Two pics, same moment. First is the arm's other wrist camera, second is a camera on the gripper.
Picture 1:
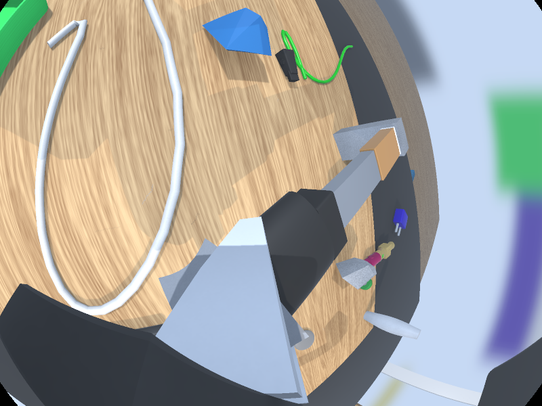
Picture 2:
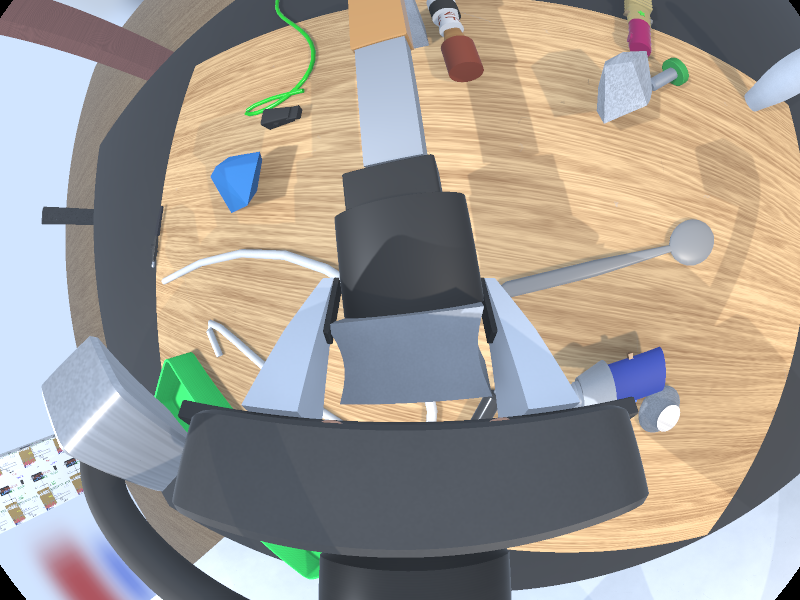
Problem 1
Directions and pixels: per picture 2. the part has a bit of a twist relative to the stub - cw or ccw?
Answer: cw
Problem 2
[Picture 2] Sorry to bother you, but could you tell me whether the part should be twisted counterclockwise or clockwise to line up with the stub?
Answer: Counterclockwise
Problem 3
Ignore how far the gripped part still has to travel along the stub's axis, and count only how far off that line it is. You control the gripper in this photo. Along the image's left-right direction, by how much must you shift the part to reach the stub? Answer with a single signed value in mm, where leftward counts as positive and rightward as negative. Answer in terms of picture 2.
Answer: -1.8 mm
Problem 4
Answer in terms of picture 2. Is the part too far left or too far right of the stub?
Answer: left
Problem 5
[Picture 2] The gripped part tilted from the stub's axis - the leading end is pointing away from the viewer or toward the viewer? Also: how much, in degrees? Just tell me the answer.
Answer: away, 3°
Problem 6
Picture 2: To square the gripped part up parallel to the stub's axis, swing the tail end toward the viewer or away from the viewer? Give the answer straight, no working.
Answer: away
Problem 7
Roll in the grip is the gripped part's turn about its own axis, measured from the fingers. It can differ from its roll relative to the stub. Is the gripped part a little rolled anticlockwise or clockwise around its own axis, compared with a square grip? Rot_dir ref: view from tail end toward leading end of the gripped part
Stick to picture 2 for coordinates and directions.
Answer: anticlockwise
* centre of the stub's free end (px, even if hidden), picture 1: [328, 214]
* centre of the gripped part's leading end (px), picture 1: [324, 215]
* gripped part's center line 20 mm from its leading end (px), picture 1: [302, 242]
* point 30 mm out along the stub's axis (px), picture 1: [291, 251]
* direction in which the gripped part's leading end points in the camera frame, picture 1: [0.66, -0.58, 0.48]
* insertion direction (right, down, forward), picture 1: [0.70, -0.54, 0.47]
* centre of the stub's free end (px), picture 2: [396, 164]
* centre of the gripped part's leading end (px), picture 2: [392, 172]
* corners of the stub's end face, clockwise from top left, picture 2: [363, 166], [423, 153], [428, 162], [373, 173]
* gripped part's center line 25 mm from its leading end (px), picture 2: [401, 236]
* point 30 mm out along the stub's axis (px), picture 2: [405, 240]
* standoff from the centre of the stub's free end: 3.5 mm
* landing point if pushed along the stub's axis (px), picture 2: [391, 164]
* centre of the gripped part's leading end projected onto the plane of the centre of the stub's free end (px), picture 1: [328, 211]
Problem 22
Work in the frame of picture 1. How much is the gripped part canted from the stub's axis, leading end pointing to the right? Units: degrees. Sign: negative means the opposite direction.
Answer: -3
